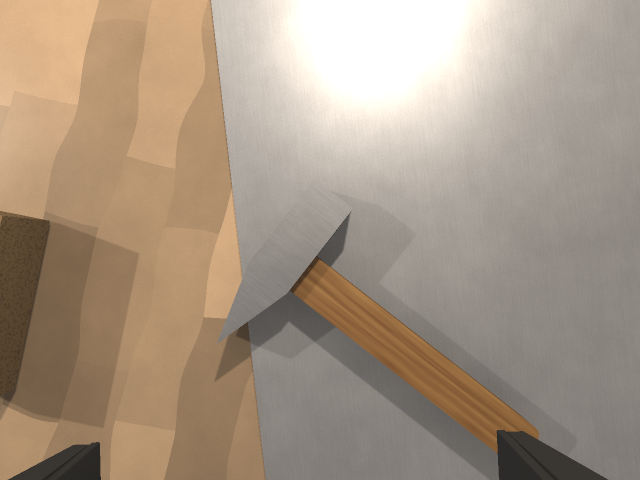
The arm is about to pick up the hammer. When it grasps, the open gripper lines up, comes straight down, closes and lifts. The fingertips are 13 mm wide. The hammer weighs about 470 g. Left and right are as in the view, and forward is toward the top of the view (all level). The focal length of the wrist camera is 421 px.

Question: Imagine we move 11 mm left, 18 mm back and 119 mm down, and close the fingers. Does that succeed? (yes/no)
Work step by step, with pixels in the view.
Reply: Open fingertips: [197, 387] and [389, 381]
Their height above the table: 17 mm
Way in: a finger hits the hammer at [393, 371].
Answer: no
